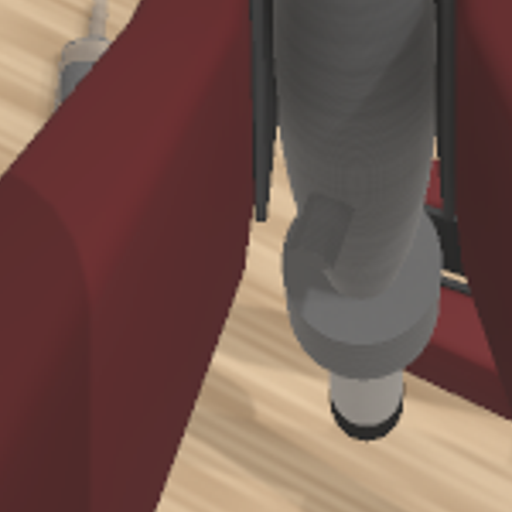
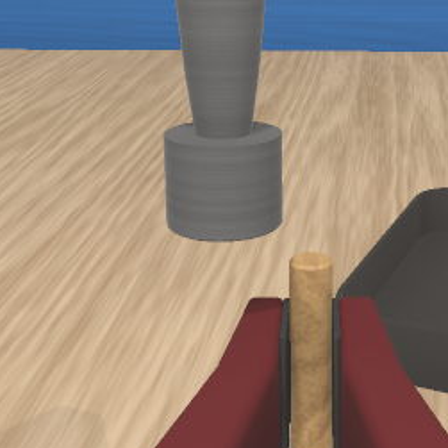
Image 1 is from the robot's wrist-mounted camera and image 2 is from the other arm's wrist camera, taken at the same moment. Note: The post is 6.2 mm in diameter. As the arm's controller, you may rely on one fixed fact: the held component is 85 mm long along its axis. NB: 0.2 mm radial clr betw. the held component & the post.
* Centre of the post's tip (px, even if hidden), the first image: (361, 201)
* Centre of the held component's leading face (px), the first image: (363, 299)
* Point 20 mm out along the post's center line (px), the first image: (359, 131)
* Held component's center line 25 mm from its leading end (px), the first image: (360, 213)
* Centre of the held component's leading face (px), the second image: (224, 222)
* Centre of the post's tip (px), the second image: (311, 258)
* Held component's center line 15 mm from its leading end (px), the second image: (222, 111)
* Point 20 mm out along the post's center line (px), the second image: (310, 118)
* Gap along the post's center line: 0.68 cm
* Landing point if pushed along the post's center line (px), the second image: (226, 270)
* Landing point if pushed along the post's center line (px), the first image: (363, 319)
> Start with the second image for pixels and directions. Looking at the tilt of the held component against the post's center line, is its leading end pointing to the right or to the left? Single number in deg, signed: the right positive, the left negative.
0
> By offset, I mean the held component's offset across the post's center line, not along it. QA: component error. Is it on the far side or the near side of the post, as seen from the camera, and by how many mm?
Near side, 3.7 mm
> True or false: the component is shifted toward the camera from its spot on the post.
True
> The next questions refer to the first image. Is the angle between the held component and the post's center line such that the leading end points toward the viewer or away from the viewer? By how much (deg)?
1 deg toward
